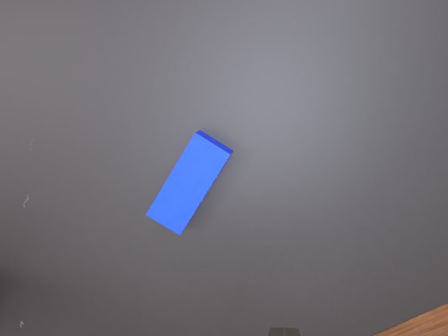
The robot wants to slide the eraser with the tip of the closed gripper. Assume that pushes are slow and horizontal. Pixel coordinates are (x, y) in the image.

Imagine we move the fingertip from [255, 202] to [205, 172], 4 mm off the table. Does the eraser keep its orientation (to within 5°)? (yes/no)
no

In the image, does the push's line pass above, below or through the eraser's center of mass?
Above it
